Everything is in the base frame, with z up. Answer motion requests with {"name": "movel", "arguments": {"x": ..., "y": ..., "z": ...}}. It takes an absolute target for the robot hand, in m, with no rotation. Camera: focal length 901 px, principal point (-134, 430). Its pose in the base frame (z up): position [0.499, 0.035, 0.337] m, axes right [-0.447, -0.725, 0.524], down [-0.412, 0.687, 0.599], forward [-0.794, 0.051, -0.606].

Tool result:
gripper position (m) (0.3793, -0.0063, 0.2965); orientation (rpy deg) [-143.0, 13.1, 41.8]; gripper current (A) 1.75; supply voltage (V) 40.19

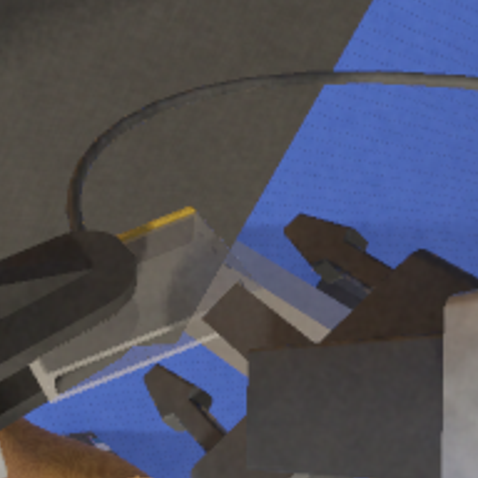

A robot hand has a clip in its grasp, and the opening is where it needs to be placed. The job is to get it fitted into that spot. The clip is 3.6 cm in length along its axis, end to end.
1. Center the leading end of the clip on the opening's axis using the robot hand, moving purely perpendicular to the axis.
{"name": "movel", "arguments": {"x": 0.3644, "y": 0.0041, "z": 0.2944}}
